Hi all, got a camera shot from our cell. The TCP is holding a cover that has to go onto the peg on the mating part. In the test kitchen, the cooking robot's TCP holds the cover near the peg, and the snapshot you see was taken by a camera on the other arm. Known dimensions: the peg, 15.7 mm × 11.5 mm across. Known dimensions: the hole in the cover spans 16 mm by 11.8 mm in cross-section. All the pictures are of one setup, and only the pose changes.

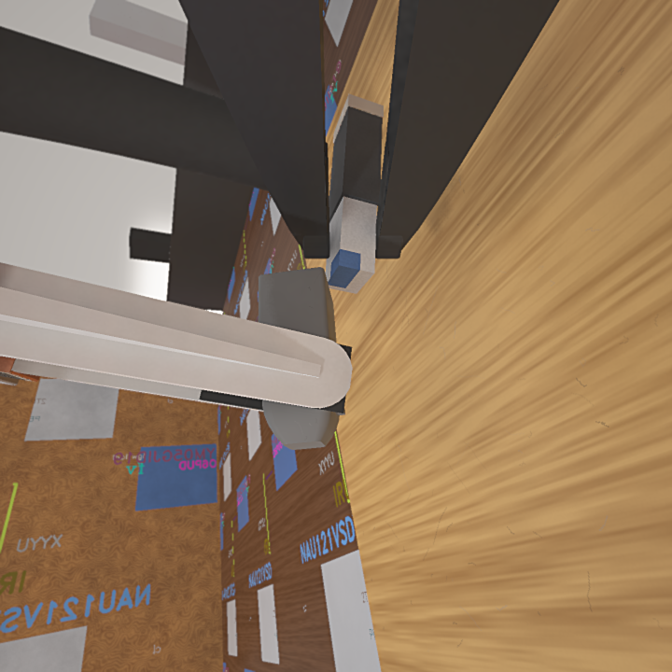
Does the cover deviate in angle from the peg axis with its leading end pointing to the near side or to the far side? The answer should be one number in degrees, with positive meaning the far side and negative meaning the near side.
5

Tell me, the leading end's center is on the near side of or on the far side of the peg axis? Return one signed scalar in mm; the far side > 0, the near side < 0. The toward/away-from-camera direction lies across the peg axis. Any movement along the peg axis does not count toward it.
-3.9

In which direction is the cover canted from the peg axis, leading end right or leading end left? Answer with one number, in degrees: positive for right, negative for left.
-8

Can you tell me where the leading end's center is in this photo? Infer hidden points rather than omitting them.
[298, 290]

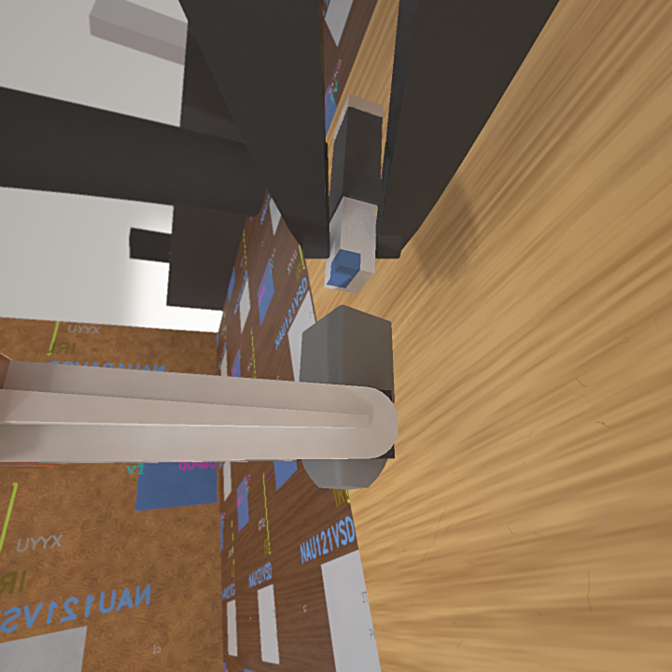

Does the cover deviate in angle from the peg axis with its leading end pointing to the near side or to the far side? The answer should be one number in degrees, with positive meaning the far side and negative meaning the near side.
6

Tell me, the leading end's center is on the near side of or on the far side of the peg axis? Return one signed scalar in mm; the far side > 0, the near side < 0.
-0.1

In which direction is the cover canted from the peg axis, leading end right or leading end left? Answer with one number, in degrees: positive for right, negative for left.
-2

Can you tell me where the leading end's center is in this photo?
[345, 327]

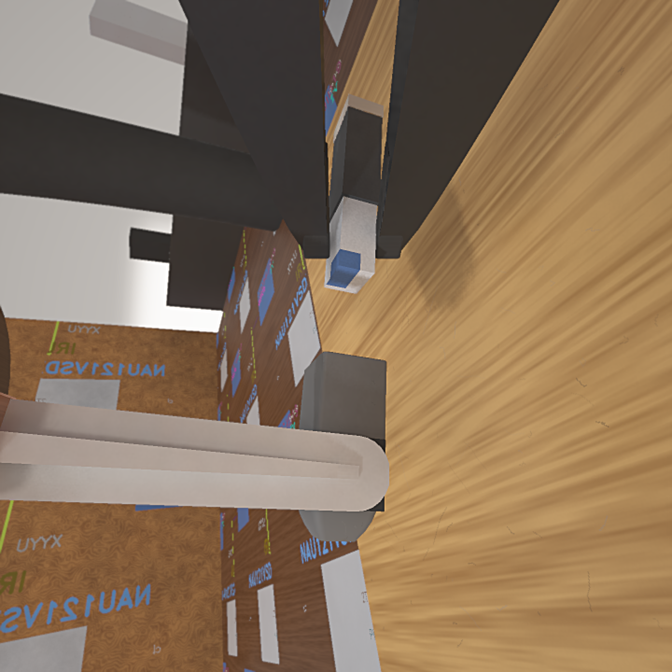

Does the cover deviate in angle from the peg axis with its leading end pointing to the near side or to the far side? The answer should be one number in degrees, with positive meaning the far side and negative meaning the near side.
0

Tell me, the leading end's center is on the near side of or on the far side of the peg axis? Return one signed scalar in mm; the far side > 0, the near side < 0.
0.0

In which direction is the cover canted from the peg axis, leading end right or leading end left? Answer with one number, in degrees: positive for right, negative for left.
0

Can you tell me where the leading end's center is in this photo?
[343, 365]

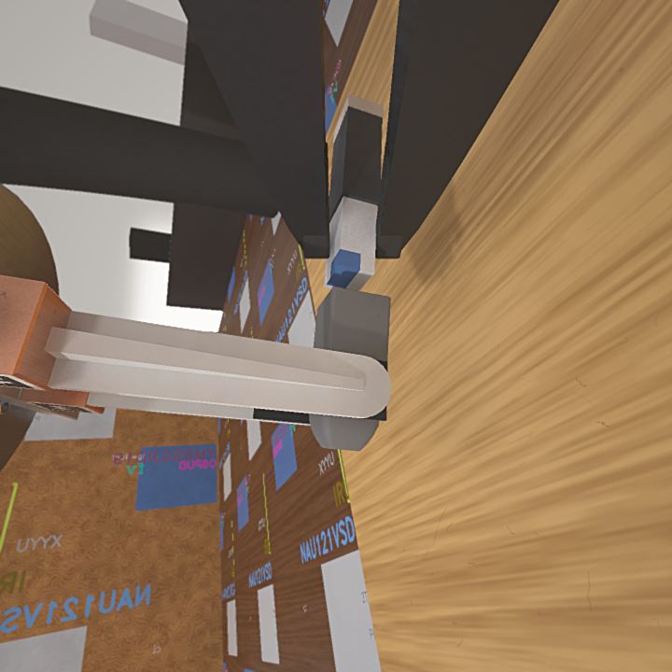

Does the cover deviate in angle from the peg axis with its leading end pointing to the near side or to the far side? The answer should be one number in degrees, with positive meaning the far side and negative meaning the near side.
-5

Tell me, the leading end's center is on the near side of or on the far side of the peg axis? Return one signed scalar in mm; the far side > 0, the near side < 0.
4.2

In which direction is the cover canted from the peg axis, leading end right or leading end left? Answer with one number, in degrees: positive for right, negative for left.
1

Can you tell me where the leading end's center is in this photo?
[351, 303]

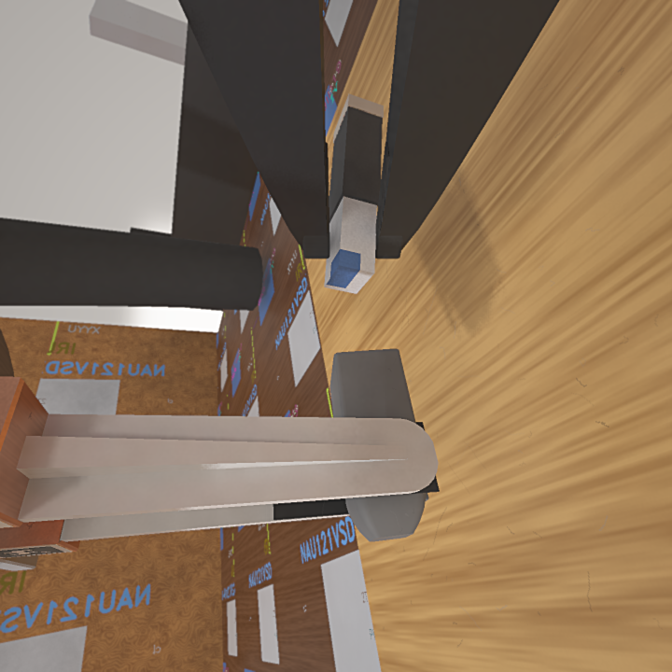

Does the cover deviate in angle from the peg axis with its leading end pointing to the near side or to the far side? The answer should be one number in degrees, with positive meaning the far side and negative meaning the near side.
12

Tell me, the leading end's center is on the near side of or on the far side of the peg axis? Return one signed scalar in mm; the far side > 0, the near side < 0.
2.9

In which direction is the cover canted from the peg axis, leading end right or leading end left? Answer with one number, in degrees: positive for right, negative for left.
-10

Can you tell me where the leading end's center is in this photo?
[362, 369]

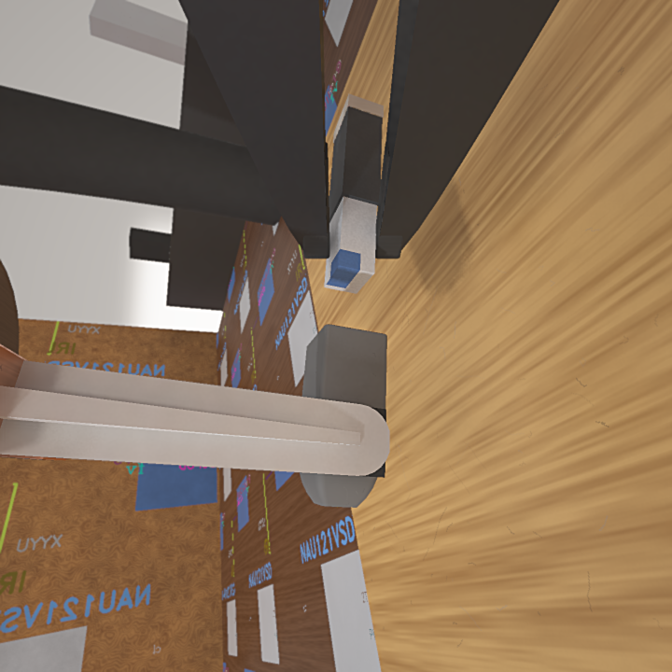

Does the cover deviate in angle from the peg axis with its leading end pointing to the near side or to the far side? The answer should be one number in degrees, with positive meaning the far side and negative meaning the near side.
0

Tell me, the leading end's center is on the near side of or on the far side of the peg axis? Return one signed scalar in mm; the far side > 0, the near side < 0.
0.0

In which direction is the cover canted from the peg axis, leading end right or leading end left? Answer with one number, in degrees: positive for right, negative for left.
0

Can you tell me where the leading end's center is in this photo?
[344, 340]

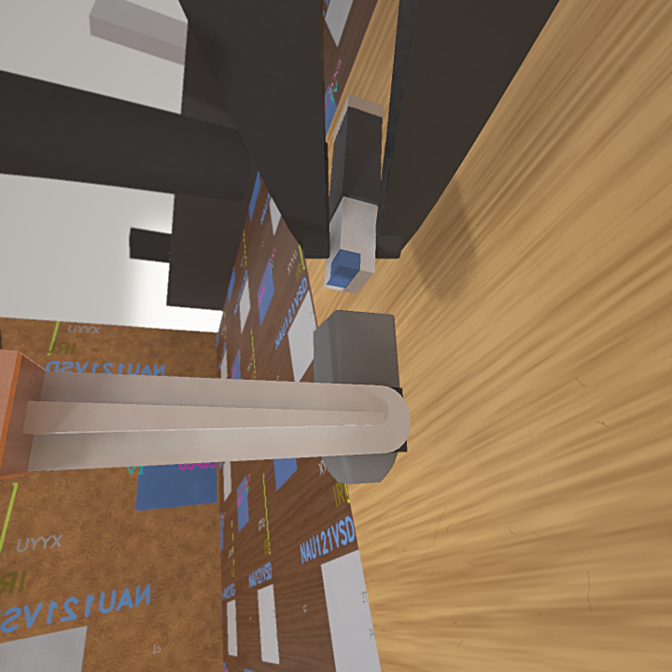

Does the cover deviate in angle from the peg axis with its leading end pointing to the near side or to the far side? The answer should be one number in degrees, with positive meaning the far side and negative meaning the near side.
-4

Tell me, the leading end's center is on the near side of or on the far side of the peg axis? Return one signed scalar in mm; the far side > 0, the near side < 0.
0.4

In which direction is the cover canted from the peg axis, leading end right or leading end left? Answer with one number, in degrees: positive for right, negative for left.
-6

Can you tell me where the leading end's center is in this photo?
[351, 323]
